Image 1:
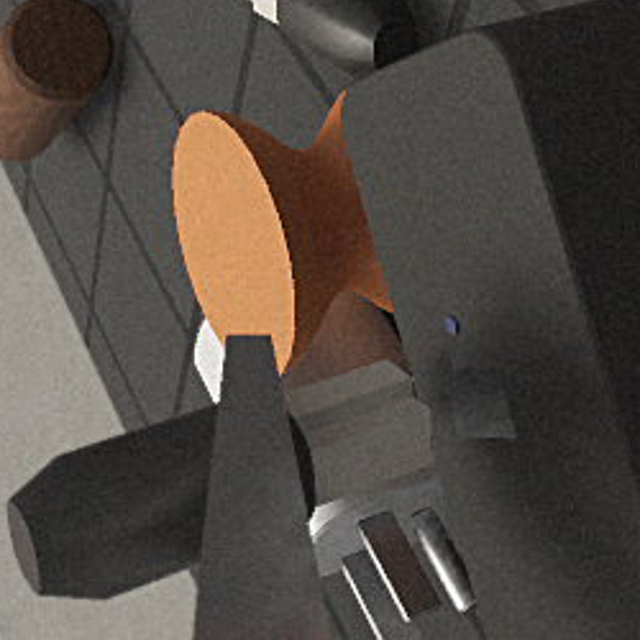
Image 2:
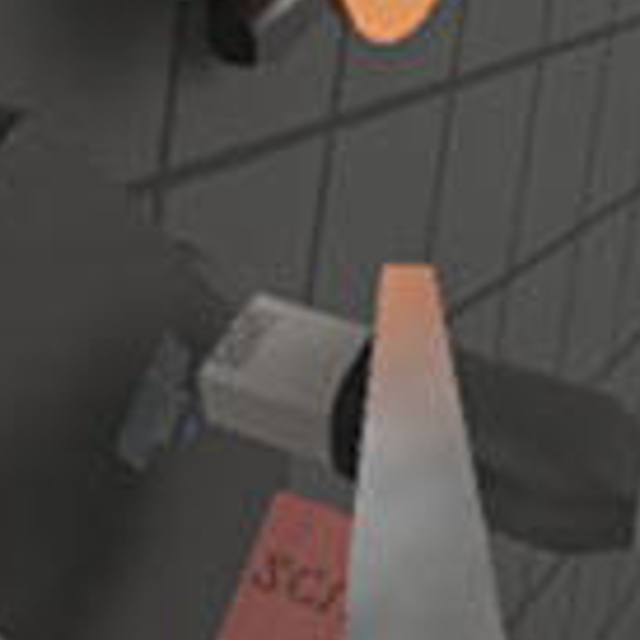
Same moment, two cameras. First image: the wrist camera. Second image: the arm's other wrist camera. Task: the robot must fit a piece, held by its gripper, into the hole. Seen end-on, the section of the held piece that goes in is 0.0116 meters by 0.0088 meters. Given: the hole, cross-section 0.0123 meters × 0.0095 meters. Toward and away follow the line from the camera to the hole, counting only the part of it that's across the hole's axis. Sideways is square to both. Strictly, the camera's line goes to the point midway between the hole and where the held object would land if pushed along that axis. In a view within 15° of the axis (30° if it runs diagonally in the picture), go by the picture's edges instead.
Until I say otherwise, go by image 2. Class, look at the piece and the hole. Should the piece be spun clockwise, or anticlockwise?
anticlockwise

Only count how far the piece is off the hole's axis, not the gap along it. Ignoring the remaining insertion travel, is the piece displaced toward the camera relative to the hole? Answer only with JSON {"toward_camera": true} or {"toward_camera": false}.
{"toward_camera": false}

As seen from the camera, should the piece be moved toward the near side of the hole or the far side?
near

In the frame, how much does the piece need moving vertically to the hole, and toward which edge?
6 mm, toward the bottom edge

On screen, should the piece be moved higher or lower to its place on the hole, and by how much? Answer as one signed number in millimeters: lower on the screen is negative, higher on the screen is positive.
-6 mm
